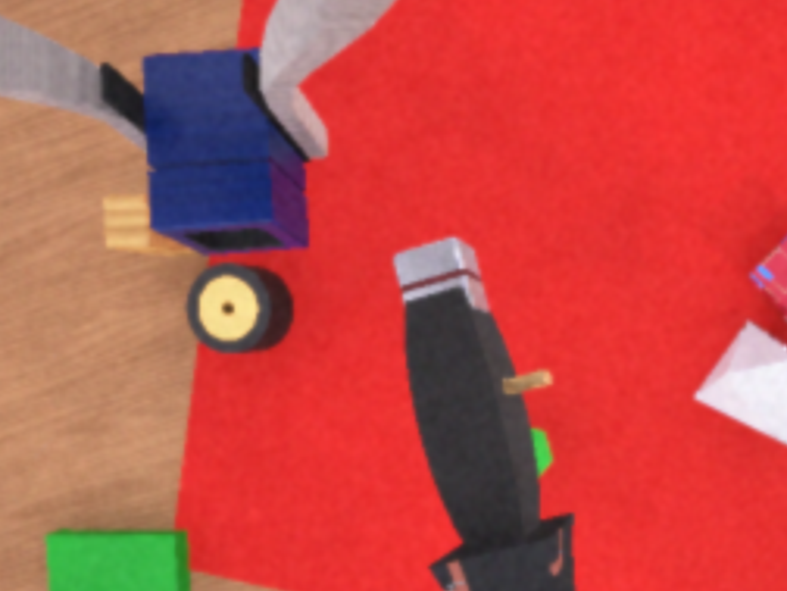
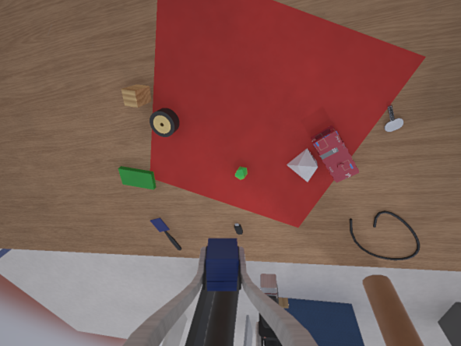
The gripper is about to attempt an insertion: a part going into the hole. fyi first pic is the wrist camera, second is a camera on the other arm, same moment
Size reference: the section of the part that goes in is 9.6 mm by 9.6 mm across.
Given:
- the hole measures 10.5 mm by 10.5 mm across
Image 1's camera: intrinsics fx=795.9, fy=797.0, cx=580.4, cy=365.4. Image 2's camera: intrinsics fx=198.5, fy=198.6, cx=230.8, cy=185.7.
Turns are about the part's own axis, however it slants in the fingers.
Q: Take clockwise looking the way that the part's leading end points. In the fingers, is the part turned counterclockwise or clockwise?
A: counterclockwise
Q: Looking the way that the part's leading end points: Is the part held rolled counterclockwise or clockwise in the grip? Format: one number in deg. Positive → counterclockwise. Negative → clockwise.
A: 11
